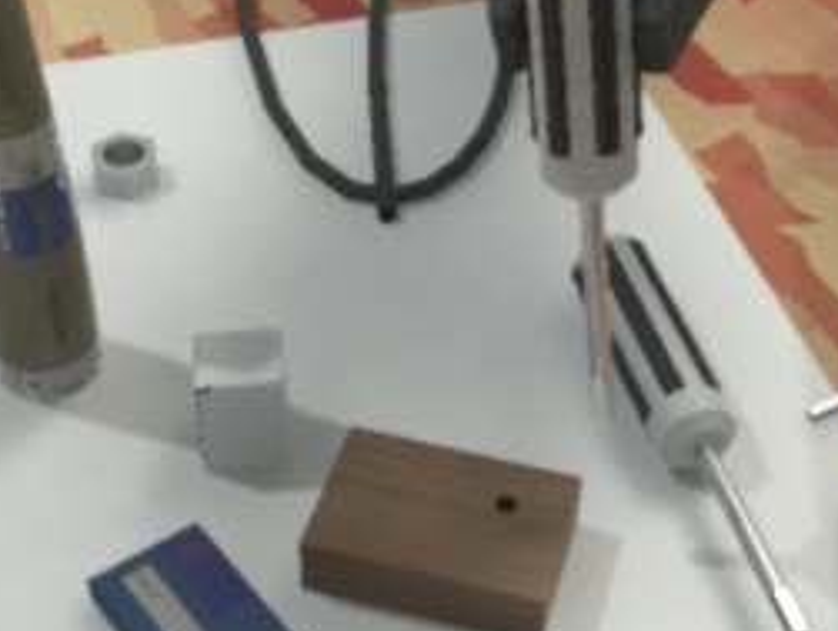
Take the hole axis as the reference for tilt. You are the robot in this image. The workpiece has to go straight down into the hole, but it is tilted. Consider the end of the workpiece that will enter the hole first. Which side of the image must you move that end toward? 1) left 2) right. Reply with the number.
1
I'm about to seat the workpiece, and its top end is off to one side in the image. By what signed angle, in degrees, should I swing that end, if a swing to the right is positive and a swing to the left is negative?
8°
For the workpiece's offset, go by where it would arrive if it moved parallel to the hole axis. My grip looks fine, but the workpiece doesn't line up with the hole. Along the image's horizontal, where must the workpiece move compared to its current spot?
To the left of it.
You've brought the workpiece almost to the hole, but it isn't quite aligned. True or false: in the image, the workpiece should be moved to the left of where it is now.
True
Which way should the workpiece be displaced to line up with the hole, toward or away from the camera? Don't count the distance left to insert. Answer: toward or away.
toward
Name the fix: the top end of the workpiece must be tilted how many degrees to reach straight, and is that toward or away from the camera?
12 degrees toward the camera
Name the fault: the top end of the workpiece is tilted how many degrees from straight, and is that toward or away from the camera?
12 degrees away from the camera
